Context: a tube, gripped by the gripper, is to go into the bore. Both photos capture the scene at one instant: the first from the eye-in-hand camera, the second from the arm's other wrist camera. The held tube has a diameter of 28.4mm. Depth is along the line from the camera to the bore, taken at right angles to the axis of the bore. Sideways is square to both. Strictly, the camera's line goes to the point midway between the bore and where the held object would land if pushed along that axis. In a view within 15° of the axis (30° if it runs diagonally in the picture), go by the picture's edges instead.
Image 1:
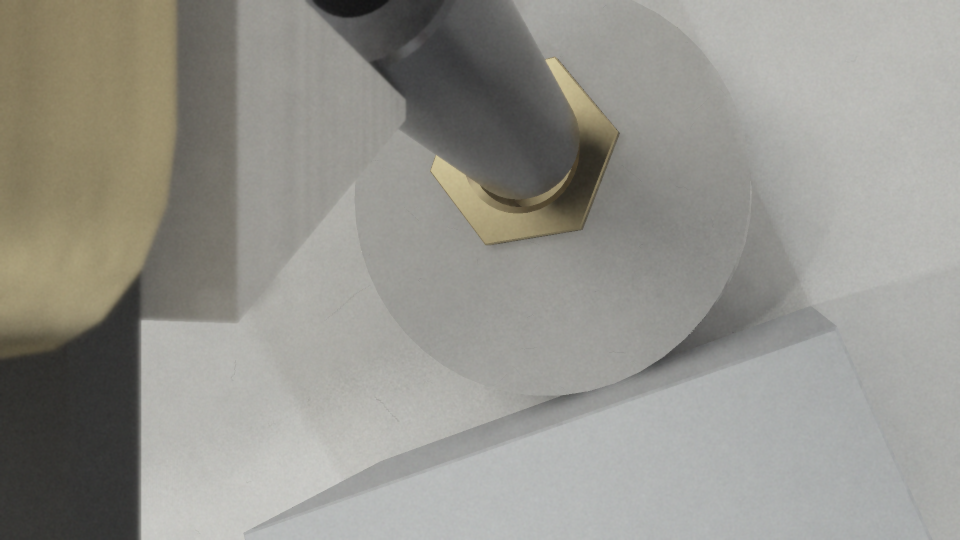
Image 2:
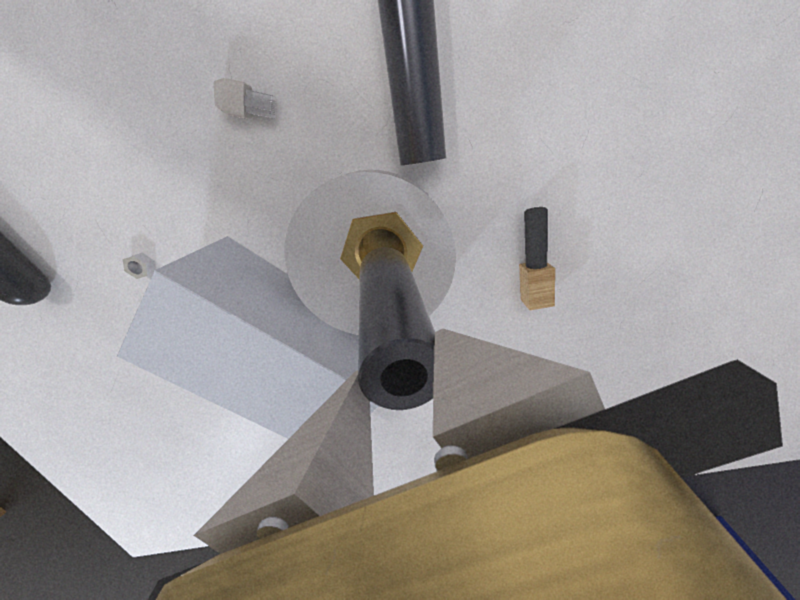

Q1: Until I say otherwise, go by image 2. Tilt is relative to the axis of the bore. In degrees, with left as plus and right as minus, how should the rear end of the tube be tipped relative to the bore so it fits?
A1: +7°

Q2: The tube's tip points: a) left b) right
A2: a

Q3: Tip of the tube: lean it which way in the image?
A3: Right

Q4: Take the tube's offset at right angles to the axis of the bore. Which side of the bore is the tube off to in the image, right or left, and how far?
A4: Right, 3.9 mm

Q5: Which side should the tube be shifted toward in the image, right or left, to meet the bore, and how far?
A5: Left, 3.9 mm

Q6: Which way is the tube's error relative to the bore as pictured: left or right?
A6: Right

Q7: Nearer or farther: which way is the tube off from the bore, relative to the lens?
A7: Farther

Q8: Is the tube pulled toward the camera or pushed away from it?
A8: pushed

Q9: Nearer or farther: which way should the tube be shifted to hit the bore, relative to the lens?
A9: Nearer
